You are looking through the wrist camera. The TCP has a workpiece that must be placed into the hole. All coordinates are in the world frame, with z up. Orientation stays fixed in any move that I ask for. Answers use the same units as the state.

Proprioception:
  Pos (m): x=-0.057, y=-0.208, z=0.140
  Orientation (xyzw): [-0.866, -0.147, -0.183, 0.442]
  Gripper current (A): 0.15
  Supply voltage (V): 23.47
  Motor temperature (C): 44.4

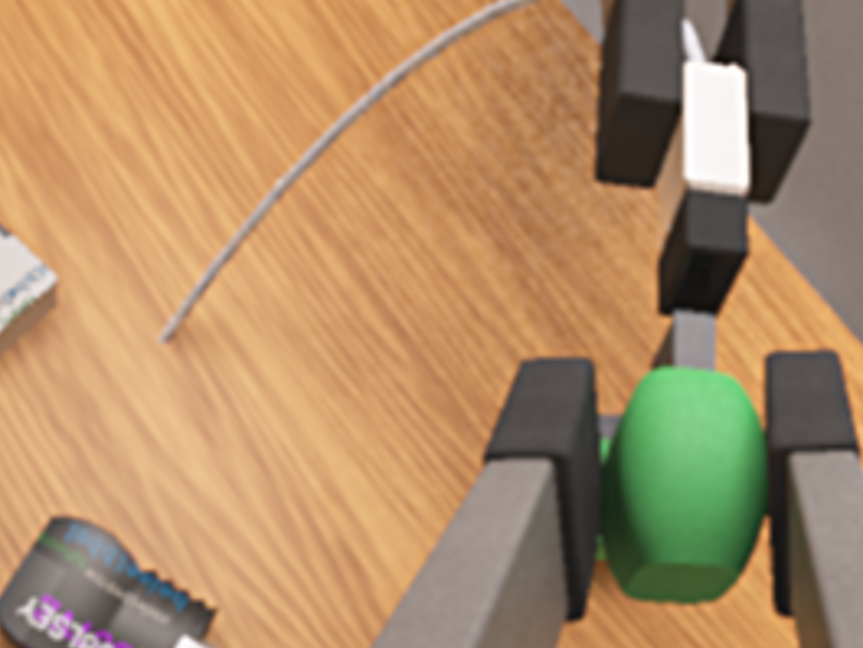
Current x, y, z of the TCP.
x=-0.057, y=-0.208, z=0.140
